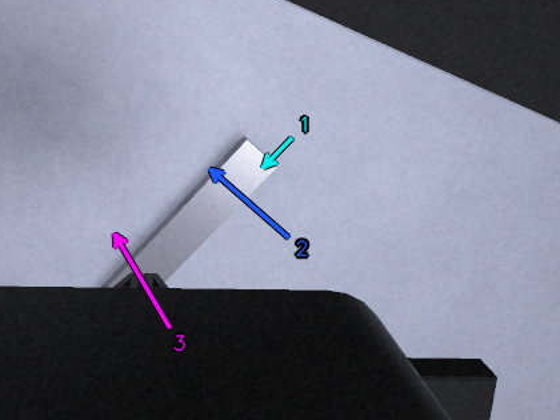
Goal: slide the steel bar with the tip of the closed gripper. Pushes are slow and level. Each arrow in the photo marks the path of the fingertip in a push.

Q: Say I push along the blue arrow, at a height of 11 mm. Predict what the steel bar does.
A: It slides, and turns counterclockwise by about 20° (seen from above).
